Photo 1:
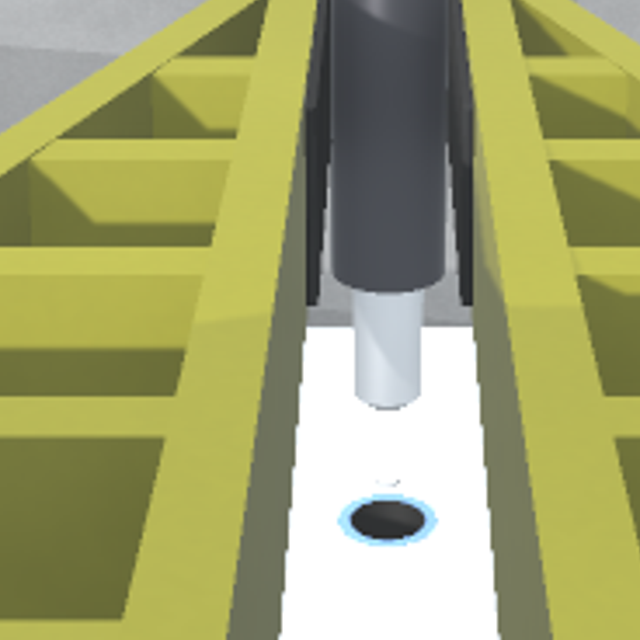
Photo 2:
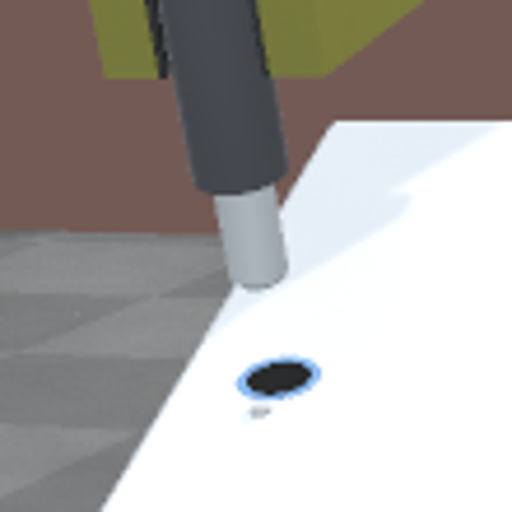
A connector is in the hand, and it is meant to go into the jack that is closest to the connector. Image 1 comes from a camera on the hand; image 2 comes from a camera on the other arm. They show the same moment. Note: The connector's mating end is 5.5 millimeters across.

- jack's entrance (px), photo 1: (387, 520)
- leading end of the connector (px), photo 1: (387, 399)
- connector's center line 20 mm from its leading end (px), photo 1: (388, 160)
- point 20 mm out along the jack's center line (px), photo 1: (387, 288)
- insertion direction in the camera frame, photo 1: [0.00, 0.97, 0.24]
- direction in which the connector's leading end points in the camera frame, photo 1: [-0.01, 0.97, 0.24]
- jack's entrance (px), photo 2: (278, 378)
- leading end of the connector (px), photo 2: (260, 280)
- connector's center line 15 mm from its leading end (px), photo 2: (233, 132)
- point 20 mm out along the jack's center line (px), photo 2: (244, 186)
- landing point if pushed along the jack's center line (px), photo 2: (278, 379)
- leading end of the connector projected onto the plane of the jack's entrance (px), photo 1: (387, 518)

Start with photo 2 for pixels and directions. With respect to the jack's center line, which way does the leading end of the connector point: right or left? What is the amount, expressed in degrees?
0°

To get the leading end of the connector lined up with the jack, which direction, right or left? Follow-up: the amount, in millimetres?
0.1 mm right

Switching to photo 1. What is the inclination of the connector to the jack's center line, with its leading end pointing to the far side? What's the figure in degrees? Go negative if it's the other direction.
0
